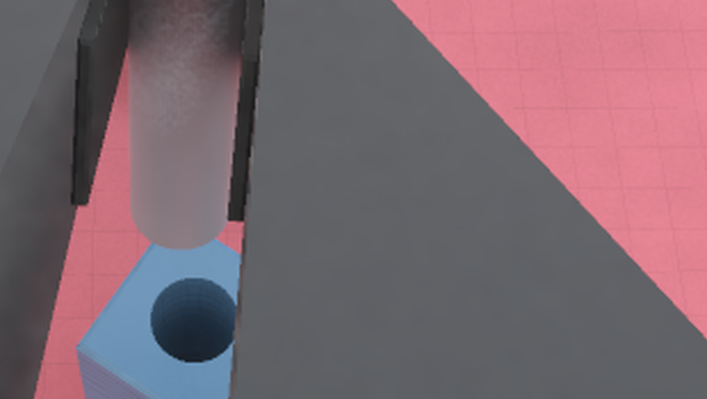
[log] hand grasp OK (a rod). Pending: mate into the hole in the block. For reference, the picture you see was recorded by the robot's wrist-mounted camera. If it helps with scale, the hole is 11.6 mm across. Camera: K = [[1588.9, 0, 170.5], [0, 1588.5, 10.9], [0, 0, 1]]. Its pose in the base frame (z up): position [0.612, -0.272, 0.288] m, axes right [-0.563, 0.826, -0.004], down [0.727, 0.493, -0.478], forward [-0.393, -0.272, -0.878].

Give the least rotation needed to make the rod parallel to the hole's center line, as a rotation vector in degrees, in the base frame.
[-4, 8, 0]
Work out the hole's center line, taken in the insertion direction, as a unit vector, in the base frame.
[0.00, 0.00, -1.00]
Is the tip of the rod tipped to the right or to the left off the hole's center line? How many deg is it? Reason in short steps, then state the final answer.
Tip at (180,205)
30 mm back along its center line: (186,49)
If it were straight, that would be at (180,89)
The difference has a component of 4.5 px to the right
At about 10.34 px/mm, that's 4.5 / 10.34 = 0.4 mm
Its back end leans asin(0.4 / 30) = 1° that way, so its tip points to the left
Final answer: left, 1°
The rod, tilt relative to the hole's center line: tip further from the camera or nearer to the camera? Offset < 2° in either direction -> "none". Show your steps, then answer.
If it were straight, the rod would be seen about 22° from end-on
It's seen about 30° from end-on
Its back end leans 30 - 22 = 8° further from the camera, so its tip points nearer to the camera
Final answer: nearer
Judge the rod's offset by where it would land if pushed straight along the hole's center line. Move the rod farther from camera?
No
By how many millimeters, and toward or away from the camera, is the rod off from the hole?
2.1 mm away from the camera.
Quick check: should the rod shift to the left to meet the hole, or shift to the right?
It should shift to the right.
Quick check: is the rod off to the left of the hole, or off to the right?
It's off to the left.
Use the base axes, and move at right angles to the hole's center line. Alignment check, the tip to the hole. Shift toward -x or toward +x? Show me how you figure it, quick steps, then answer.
Move to the right ≈ 1.9 mm, along [-0.55, 0.84, 0.00]
Move further from the camera ≈ -2.1 mm, along [-0.84, -0.55, 0.00]
x: 1.9 × -0.55 + -2.1 × -0.84 = 0.7 mm
Final answer: +x
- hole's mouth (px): (194,319)
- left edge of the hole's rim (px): (150,318)
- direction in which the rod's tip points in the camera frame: [-0.01, 0.61, 0.80]
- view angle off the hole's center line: 18°
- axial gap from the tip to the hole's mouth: 35.1 mm
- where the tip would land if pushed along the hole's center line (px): (180,303)
